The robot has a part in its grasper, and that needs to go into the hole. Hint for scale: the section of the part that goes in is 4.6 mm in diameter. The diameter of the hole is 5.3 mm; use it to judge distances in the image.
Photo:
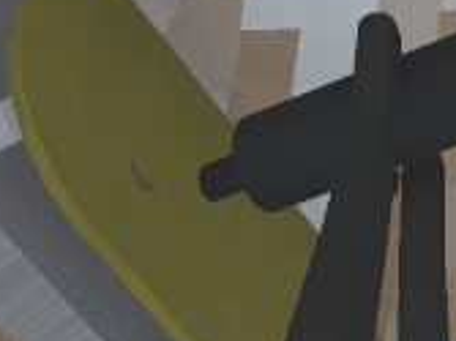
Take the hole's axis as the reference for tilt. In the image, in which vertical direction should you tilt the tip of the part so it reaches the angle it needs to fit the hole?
Down

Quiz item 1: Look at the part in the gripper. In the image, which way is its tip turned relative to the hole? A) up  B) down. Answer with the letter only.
A

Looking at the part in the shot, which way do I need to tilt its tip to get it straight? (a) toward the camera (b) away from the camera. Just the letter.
a

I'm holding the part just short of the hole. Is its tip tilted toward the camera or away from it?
Away from the camera.

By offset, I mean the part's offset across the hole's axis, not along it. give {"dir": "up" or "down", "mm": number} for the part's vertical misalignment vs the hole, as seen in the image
{"dir": "down", "mm": 4.9}

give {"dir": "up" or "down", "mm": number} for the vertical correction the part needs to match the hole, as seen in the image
{"dir": "up", "mm": 4.9}

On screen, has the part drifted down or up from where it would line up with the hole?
Down

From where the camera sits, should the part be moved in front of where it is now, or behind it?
behind

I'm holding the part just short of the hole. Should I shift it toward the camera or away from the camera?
I should shift it away from the camera.
